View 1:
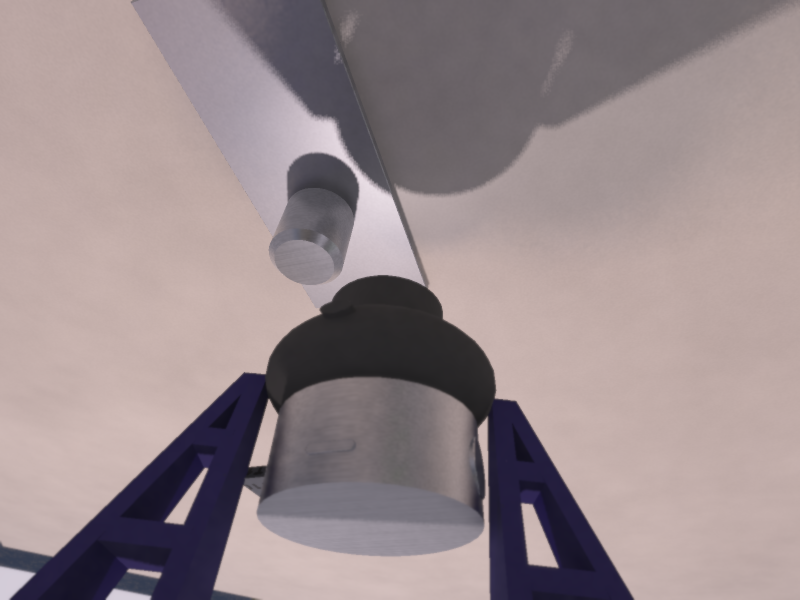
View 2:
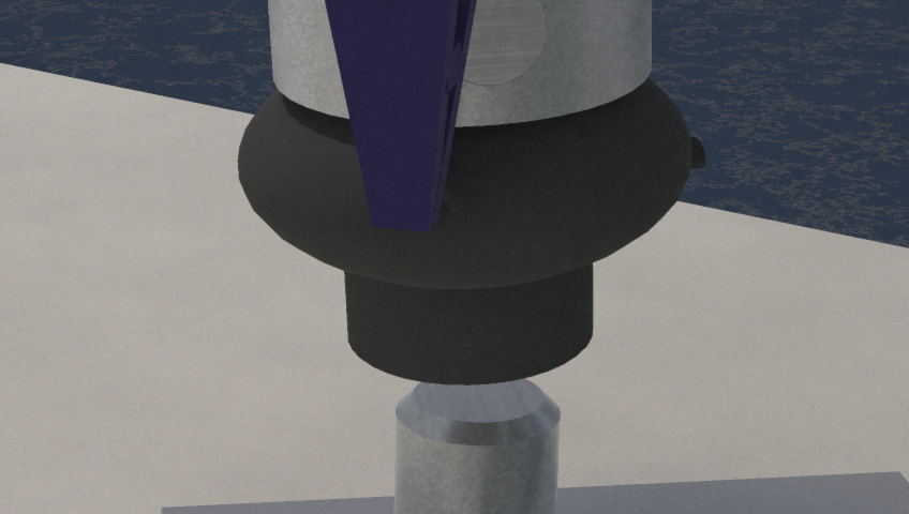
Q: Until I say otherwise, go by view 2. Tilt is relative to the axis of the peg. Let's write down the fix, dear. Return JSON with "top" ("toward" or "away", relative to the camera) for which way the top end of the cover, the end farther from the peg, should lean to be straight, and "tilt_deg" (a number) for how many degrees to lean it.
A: {"top": "away", "tilt_deg": 3}

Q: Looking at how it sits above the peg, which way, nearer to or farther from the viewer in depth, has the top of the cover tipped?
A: Toward the viewer

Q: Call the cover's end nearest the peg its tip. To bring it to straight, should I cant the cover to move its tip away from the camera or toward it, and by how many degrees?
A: Tip toward the camera, 3°

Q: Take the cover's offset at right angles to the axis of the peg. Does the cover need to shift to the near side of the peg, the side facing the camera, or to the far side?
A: far

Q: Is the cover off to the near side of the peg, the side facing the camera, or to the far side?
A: near

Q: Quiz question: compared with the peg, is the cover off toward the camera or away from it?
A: Toward it

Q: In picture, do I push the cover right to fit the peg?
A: Yes

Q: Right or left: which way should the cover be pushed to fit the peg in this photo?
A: It should be pushed to the right.

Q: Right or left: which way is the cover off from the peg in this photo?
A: It's off to the left.

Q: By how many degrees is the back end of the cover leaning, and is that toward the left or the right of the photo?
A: 3°, toward the left.

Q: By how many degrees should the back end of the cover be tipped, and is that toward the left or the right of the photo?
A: 3°, toward the right.
